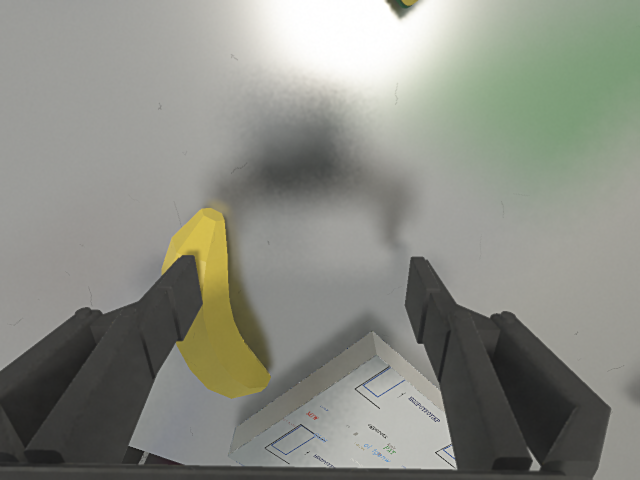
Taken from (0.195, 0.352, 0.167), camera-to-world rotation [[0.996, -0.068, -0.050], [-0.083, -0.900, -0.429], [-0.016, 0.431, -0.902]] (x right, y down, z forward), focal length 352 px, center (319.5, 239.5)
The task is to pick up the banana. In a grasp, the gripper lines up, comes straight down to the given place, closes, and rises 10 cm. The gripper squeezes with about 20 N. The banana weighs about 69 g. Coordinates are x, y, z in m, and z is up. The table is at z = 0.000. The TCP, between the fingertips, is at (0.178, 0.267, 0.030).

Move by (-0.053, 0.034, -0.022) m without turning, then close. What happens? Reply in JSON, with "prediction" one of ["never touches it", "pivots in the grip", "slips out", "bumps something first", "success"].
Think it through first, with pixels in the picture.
Open fingertips: (88, 202) and (286, 203)
Their height above the table: 0.009 m
Way in: clear.
The fingers overlap it by 0.008 m from their tips.
They meet a corner or a slope.
That's too steep for friction to hold.
Answer: {"prediction": "slips out"}

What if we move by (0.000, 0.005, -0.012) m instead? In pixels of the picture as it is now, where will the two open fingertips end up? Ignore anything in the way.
(204, 257) and (402, 259)

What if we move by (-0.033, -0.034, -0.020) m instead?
(166, 317) and (337, 319)

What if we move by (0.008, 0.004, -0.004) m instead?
(217, 266) and (424, 268)

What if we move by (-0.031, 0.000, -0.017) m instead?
(149, 265) and (337, 267)
